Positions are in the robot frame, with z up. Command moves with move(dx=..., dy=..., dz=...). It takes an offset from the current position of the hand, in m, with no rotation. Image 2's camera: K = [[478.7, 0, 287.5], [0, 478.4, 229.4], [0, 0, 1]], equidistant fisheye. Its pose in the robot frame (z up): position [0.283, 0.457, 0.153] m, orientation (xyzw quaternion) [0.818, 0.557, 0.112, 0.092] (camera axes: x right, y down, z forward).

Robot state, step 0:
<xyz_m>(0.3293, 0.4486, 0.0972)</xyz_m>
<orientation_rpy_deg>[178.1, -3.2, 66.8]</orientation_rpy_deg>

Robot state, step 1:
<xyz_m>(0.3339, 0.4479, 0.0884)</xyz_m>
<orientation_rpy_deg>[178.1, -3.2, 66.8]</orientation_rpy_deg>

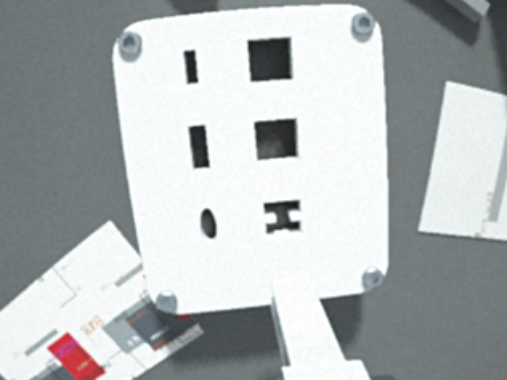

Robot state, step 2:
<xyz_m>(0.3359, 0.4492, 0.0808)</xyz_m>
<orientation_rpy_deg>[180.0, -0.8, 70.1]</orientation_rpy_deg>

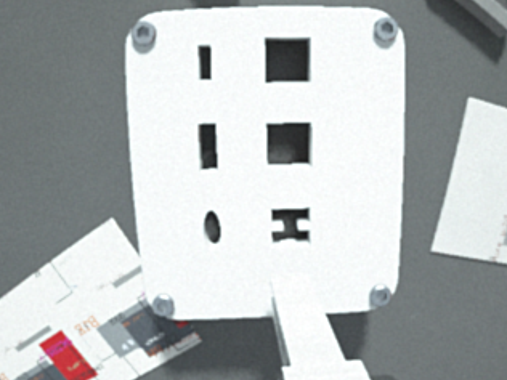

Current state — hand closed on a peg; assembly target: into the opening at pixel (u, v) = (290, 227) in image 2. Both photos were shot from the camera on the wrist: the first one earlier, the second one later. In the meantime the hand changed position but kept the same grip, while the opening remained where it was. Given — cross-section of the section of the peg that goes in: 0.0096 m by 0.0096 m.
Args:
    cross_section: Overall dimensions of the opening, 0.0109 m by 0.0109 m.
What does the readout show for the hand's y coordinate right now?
0.4492 m

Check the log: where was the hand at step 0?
(0.3293, 0.4486, 0.0972)

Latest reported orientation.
[180.0, -0.8, 70.1]

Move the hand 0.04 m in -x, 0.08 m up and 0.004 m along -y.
move(dx=-0.0400, dy=-0.0040, dz=0.0800)

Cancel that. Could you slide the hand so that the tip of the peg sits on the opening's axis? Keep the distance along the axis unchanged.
move(dx=-0.0126, dy=0.0064, dz=0.0000)
